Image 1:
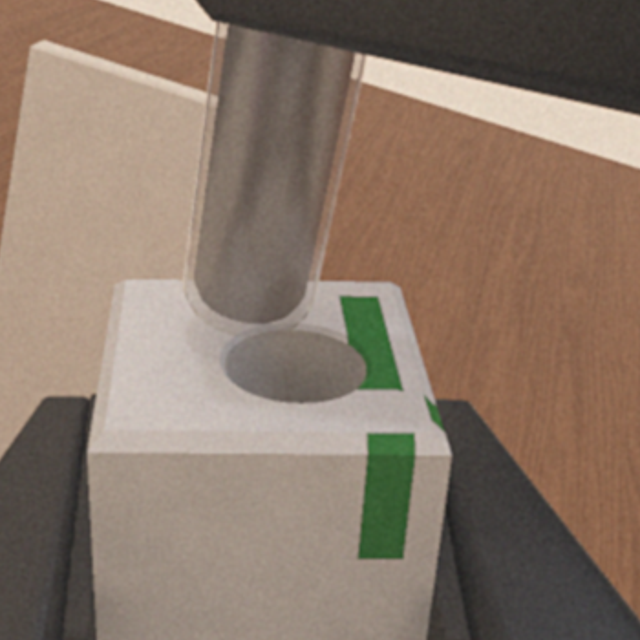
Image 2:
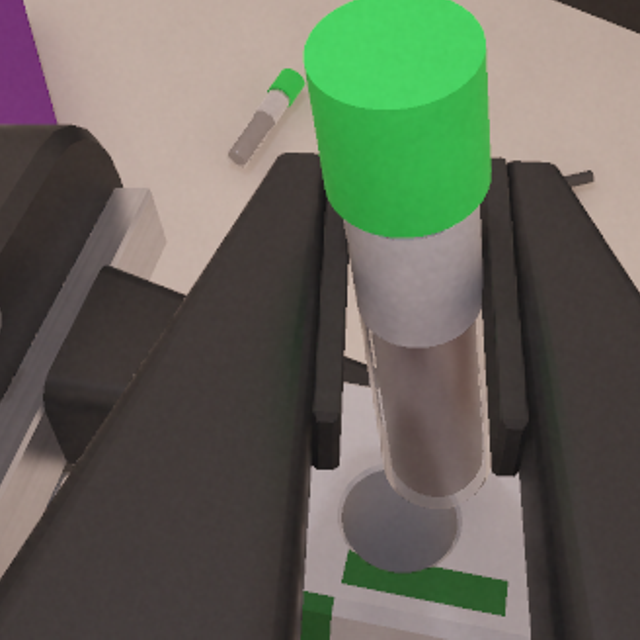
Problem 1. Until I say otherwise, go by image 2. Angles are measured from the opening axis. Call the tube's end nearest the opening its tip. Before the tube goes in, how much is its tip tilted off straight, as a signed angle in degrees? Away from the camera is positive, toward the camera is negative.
+6°
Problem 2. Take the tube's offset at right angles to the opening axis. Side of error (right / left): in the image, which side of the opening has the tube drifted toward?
Right
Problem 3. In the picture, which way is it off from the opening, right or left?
right
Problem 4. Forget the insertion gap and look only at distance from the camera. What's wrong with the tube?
Too far from the camera.
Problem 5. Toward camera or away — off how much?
3.5 mm away from the camera.
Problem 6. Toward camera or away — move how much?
3.5 mm toward the camera.
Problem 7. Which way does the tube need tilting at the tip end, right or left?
Left
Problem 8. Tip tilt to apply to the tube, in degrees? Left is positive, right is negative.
+8°
